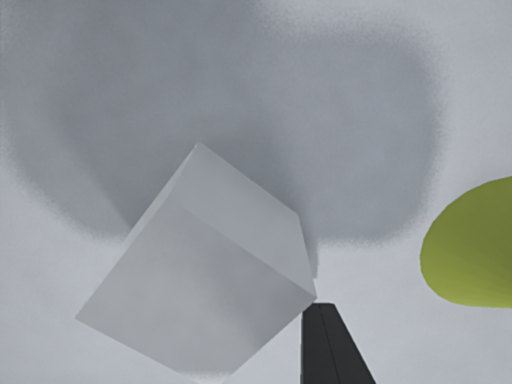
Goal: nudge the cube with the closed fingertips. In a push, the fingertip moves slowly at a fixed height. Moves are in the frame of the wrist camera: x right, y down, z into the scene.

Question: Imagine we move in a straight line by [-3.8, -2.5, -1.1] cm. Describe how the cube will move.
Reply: It slides along with almost no turn.

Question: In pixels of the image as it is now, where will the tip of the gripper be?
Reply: [212, 247]

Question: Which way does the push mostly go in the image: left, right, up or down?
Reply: left

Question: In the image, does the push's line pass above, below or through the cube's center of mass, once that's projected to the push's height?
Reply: Through it

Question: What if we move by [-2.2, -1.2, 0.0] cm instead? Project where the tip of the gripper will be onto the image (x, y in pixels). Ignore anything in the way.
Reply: [258, 276]

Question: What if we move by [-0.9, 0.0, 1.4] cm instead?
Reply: [290, 297]

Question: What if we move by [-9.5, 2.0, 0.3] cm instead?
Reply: [70, 357]
